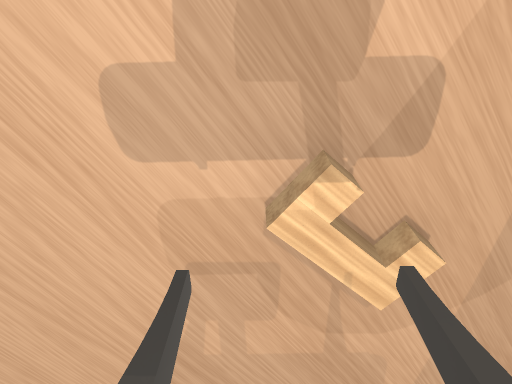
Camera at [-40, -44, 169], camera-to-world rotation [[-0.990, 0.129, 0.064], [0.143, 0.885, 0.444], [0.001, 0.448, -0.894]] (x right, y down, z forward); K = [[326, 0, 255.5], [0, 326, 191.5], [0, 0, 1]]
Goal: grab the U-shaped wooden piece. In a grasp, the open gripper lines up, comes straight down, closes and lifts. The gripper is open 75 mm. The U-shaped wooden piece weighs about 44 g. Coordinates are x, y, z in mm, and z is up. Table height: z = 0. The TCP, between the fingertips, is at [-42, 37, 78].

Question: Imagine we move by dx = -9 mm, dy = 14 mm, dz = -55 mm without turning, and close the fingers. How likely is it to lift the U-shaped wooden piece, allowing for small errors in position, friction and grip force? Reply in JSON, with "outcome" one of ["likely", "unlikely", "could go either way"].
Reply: {"outcome": "could go either way"}

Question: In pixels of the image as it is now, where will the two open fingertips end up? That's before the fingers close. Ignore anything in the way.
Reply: [230, 226] and [372, 223]

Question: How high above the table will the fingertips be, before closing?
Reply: 23 mm

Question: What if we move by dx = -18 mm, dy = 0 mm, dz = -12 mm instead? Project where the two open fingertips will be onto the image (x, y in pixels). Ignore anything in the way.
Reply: [240, 253] and [433, 250]

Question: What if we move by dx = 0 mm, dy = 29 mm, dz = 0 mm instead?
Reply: [207, 334] and [394, 331]

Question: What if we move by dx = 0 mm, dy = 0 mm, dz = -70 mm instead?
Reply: [212, 192] and [348, 190]
